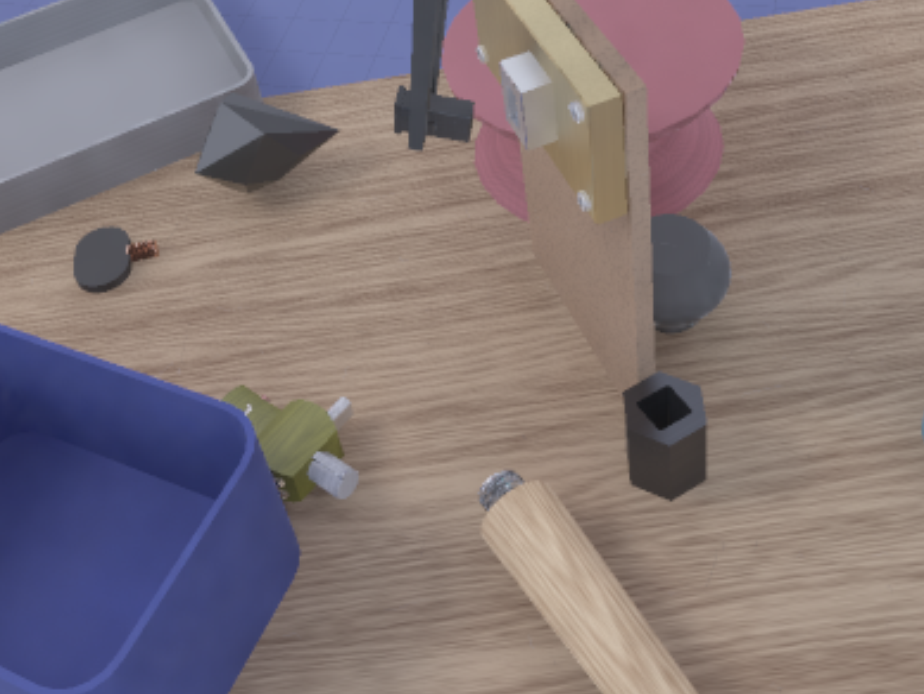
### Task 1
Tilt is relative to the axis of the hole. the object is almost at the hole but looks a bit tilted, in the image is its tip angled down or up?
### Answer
its tip is angled down.
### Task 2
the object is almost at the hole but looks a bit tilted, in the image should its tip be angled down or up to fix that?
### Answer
its tip should be angled up.
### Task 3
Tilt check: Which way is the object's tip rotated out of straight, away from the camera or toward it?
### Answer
The tip is rotated 16° toward the camera.
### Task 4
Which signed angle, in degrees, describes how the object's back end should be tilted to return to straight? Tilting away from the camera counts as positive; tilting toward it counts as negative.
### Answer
-16°
